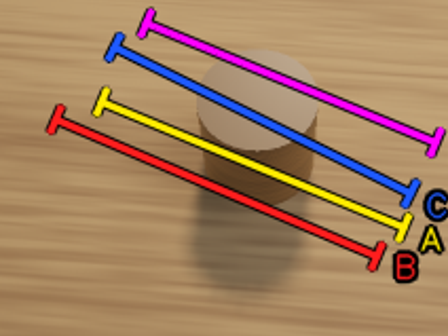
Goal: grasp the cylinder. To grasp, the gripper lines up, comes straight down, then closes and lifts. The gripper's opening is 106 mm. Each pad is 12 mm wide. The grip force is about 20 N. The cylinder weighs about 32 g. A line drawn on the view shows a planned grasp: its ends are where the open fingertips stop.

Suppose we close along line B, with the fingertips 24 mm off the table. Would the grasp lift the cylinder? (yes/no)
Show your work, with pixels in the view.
Open fingertips: [55, 119] and [376, 256]
Way in: clear.
Between the pads: nothing. They close 3 mm to the side of it.
Answer: no
